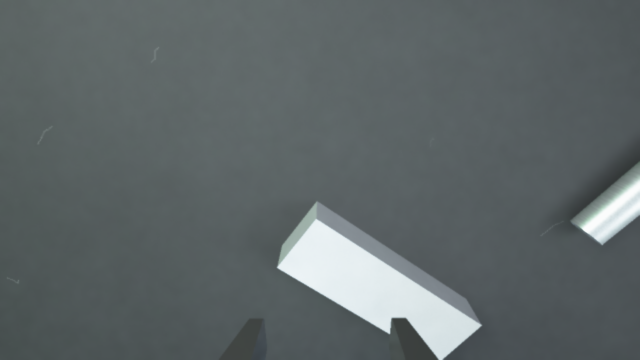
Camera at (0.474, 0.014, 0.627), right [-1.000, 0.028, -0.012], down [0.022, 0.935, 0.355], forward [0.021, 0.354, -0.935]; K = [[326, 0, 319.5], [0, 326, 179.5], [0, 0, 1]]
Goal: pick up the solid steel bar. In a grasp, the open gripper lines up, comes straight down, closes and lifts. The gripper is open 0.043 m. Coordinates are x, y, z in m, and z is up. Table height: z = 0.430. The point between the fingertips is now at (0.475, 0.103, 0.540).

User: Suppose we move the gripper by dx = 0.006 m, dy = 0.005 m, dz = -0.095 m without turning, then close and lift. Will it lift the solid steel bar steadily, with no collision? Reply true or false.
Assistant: false

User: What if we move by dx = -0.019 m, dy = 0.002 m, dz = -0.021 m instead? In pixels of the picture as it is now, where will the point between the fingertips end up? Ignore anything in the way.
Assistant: (375, 295)

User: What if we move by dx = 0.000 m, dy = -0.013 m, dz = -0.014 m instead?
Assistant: (326, 274)

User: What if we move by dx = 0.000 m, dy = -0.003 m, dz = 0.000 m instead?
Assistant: (327, 325)

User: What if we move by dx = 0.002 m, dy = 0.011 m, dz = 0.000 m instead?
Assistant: (323, 356)
